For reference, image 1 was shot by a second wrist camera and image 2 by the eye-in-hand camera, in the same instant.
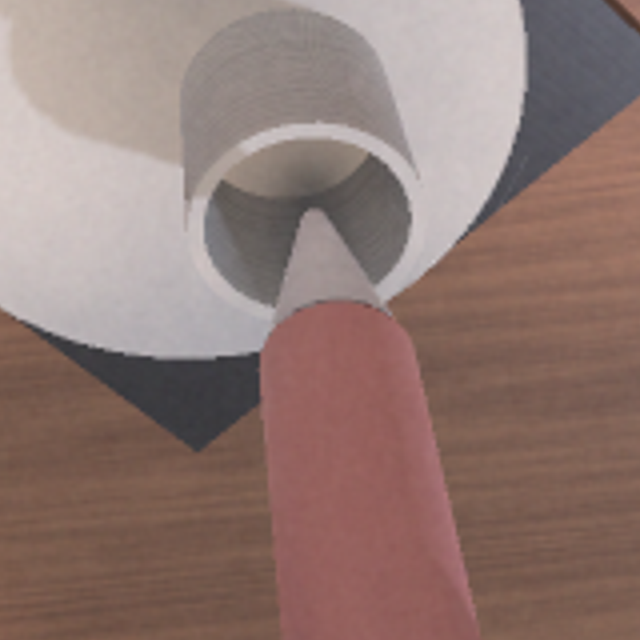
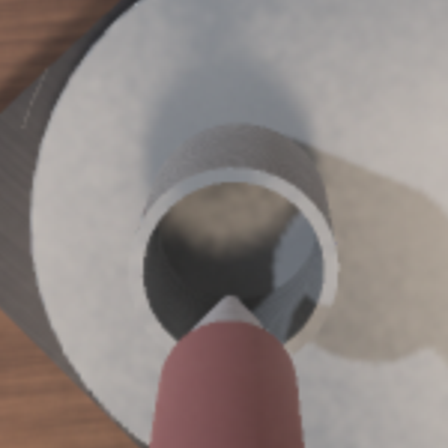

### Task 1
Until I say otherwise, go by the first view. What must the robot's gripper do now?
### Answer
It's lined up and straight, so push it straight in.
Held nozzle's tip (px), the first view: [314, 219]
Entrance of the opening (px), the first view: [307, 226]
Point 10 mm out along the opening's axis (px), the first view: [319, 293]
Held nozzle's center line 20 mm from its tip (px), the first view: [337, 366]
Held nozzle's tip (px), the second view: [230, 306]
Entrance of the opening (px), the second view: [233, 271]
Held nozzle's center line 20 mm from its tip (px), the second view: [228, 388]
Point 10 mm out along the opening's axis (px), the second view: [230, 304]
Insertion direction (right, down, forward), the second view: [-0.04, -0.06, 1.00]
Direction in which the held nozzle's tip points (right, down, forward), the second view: [-0.06, -0.07, 1.00]
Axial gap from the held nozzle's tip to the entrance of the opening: 2.9 mm
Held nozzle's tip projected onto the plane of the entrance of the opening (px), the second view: [230, 296]
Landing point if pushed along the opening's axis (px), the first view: [310, 201]
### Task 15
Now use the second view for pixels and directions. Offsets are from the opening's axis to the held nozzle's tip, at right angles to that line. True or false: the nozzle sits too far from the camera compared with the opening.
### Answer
True
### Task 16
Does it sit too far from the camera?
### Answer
Yes.
